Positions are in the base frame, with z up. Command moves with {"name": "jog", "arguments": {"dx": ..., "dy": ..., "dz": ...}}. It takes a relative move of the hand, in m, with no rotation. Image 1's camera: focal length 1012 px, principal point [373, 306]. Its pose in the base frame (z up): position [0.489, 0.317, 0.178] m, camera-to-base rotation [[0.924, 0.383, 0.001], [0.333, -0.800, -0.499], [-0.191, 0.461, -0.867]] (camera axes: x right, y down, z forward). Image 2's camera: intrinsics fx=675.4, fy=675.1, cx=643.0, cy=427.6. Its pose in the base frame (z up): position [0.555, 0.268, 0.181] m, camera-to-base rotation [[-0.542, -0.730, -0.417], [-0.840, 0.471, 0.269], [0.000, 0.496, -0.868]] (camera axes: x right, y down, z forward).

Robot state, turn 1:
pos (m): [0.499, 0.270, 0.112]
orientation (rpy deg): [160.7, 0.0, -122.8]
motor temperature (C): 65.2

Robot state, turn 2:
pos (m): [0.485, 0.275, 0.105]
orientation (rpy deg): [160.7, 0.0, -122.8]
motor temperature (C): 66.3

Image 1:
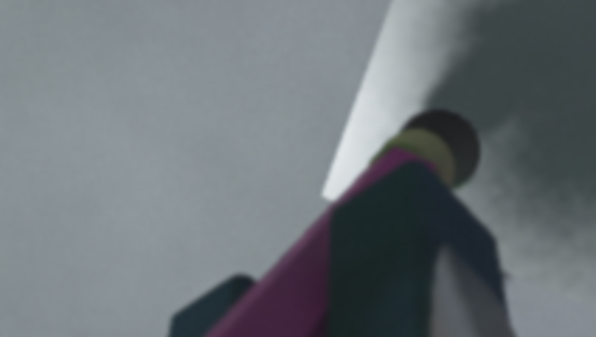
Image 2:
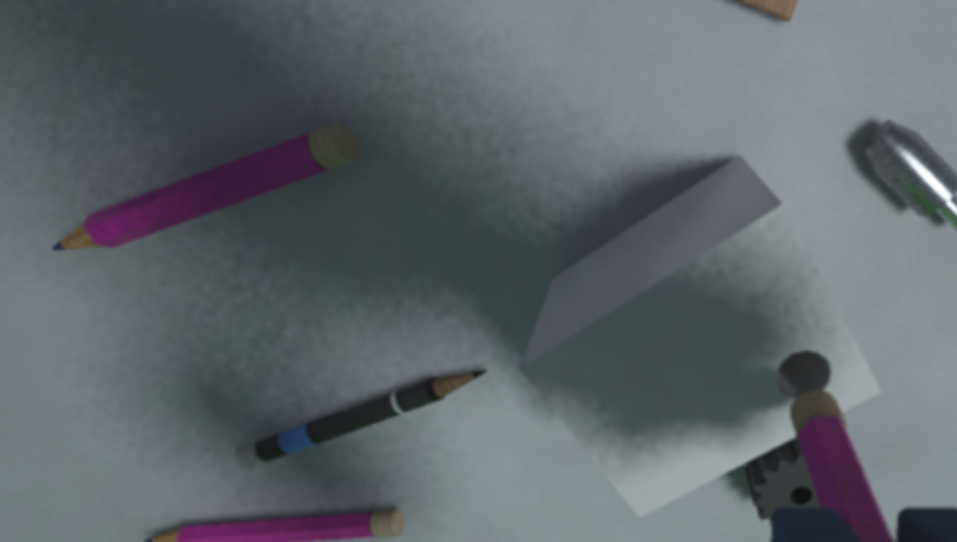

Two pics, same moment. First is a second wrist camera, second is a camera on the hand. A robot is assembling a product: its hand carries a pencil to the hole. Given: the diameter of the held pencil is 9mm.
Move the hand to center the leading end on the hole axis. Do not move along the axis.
{"name": "jog", "arguments": {"dx": 0.002, "dy": -0.001, "dz": 0.000}}
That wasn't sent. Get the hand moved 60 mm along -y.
{"name": "jog", "arguments": {"dx": 0.000, "dy": -0.060, "dz": 0.000}}
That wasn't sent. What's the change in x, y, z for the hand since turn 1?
[-0.014, 0.005, -0.007]
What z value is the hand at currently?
0.105 m
